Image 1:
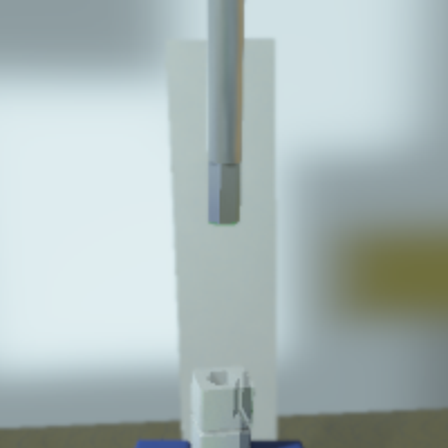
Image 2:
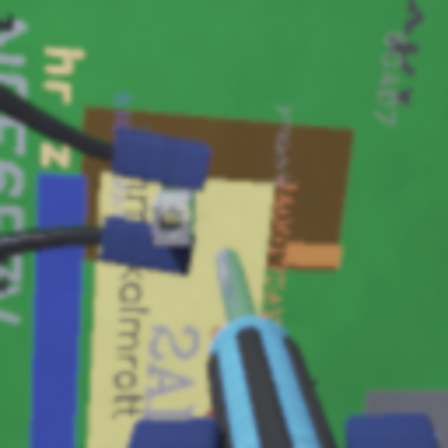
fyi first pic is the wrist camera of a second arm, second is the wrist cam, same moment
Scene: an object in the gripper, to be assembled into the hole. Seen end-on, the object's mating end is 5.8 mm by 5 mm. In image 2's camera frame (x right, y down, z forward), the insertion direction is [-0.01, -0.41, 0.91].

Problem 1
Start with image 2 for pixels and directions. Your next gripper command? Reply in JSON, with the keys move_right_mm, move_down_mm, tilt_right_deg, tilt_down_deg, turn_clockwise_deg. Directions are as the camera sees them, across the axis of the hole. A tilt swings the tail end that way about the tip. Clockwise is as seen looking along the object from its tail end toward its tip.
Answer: {"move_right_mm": -14.2, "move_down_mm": -2.4, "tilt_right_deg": -6, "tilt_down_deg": 0, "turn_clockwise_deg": 2}
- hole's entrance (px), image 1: (222, 377)
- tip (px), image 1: (224, 223)
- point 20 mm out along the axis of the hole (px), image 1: (226, 265)
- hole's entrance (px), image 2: (170, 224)
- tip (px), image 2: (227, 259)
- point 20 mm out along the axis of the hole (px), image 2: (163, 244)
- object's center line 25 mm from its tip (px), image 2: (234, 289)
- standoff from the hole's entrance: 2.32 cm
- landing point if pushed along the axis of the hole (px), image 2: (230, 234)
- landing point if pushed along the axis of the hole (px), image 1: (220, 345)
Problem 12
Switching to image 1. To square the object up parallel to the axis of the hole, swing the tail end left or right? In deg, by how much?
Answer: 2° right
